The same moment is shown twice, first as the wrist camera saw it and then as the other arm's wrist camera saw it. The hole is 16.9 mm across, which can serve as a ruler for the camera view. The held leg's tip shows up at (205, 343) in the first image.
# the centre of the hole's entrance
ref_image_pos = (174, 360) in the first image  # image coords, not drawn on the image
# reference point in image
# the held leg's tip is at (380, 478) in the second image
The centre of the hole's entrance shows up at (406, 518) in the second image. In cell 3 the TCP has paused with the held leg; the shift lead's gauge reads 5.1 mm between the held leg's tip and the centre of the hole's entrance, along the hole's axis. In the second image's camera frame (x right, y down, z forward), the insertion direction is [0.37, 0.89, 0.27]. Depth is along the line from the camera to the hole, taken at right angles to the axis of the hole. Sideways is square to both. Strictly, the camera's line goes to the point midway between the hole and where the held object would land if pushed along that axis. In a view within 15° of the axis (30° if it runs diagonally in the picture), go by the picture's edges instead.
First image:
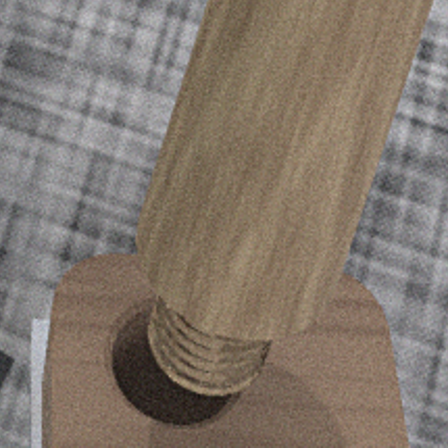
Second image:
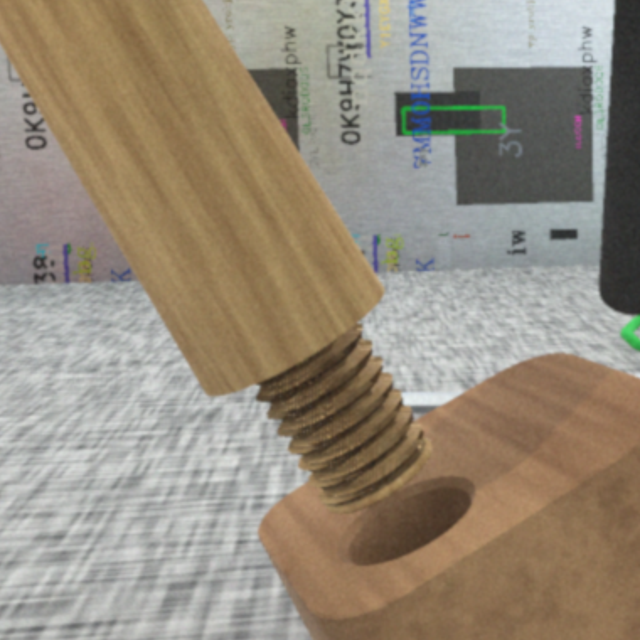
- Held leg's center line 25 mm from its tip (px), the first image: (242, 232)
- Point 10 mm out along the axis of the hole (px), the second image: (374, 451)
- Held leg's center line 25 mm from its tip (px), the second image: (280, 313)
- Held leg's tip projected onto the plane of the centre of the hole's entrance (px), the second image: (396, 511)
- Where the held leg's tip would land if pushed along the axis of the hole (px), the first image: (200, 361)
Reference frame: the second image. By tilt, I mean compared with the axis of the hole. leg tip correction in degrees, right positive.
-5
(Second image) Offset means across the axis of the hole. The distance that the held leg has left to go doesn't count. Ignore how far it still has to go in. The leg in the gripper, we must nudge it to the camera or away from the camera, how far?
To the camera, 3.4 mm.
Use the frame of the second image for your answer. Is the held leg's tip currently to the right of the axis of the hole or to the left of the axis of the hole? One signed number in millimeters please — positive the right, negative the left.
-0.7
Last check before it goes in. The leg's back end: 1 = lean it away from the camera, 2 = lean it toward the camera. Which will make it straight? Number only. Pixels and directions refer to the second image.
2
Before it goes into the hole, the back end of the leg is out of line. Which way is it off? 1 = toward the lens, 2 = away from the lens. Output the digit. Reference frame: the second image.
2
